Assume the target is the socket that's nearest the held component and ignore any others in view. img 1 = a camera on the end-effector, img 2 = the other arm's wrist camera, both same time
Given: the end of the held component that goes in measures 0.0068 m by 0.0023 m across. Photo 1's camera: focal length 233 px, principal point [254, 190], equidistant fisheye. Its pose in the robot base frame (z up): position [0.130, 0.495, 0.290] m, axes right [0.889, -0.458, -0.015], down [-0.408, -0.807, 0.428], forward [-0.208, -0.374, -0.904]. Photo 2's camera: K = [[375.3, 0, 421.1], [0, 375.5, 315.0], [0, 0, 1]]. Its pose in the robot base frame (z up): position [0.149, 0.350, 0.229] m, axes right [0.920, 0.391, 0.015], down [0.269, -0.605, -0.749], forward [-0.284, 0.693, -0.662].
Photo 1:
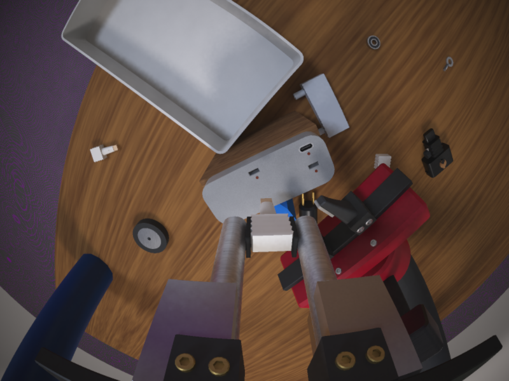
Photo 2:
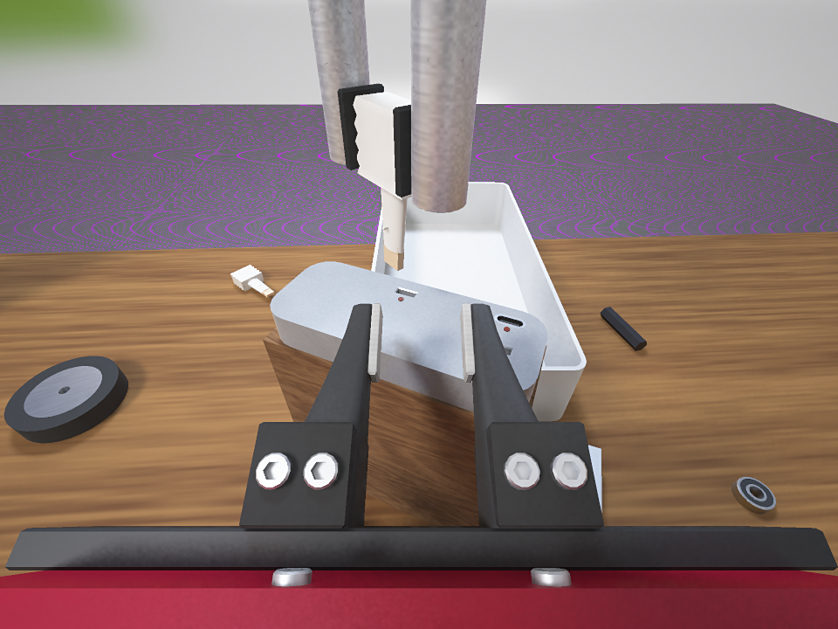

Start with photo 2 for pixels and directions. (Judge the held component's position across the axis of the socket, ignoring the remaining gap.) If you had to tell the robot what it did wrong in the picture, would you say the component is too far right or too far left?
I'd say it's too far left.
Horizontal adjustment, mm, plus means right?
3.8 mm
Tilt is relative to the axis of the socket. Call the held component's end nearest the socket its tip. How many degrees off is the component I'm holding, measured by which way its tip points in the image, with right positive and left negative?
-2°
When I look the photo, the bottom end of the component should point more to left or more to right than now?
right
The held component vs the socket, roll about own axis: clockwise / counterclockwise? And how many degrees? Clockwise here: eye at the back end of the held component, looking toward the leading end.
27° clockwise
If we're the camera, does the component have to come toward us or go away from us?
away from us
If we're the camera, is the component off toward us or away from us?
toward us
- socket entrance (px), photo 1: [254, 172]
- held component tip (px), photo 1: [266, 199]
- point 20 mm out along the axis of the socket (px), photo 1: [253, 184]
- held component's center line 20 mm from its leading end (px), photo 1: [268, 216]
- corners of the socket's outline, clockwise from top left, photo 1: [248, 172], [257, 168], [259, 171], [250, 175]
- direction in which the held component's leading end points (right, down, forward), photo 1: [-0.02, -0.41, 0.91]
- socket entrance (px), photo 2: [406, 292]
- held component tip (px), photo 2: [393, 264]
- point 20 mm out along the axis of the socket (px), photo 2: [405, 244]
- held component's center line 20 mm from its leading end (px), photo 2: [394, 202]
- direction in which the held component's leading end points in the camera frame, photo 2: [-0.05, 0.74, 0.67]
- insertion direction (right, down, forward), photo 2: [-0.01, 0.75, 0.66]
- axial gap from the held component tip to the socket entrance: 20.2 mm
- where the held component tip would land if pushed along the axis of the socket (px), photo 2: [395, 315]
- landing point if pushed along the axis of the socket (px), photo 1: [265, 186]
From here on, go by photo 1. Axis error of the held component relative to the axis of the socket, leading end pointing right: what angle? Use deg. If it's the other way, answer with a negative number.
-2
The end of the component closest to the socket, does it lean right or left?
It leans left.
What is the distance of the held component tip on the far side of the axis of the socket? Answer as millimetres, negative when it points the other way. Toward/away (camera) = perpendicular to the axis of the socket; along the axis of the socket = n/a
10.5
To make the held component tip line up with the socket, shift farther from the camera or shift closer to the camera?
closer
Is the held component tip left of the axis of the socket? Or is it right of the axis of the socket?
right
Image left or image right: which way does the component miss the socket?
Image right
